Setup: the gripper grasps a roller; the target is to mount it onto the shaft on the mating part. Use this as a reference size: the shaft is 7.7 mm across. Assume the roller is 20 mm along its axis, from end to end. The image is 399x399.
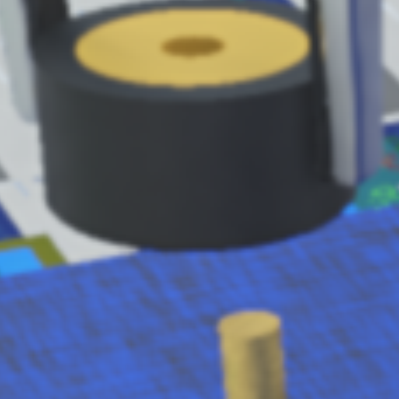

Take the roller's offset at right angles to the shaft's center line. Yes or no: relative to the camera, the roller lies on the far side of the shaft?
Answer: Yes
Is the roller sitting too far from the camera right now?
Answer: Yes
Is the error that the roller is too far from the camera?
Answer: Yes
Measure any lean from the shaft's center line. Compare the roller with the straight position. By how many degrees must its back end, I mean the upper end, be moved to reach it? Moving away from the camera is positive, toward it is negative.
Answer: -2°
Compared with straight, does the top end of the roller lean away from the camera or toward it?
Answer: away
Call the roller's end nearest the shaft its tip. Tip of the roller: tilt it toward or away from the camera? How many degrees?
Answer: Away, 2°
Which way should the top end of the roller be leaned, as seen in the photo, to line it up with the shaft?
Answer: Left
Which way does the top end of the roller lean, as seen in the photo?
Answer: Right
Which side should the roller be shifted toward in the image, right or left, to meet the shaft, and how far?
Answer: Right, 4.5 mm
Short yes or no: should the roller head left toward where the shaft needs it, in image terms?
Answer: No
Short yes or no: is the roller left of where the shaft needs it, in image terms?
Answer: Yes
